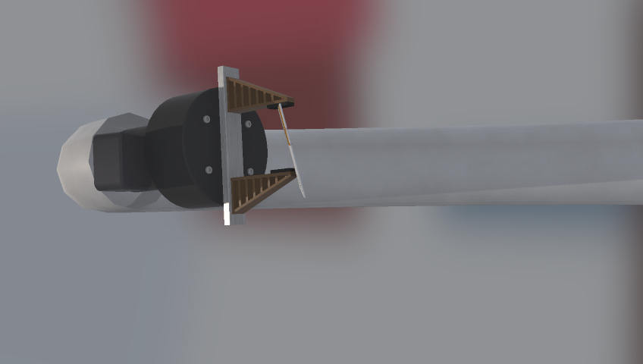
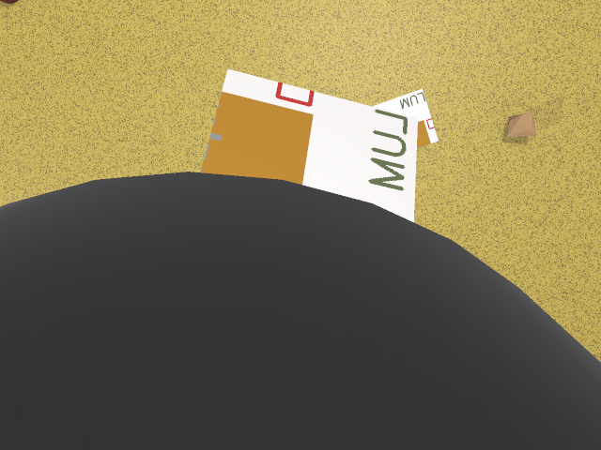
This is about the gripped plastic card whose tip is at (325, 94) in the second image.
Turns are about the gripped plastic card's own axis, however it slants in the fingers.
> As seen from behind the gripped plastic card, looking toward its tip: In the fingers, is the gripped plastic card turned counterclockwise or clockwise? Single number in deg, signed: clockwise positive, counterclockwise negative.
12

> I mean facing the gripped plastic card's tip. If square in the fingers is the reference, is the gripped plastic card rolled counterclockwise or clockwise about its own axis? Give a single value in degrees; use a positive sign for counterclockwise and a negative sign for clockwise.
12

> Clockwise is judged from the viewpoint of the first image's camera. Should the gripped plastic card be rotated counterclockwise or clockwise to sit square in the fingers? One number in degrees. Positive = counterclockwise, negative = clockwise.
-12

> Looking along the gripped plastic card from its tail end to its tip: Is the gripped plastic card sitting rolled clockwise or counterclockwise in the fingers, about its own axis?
Clockwise
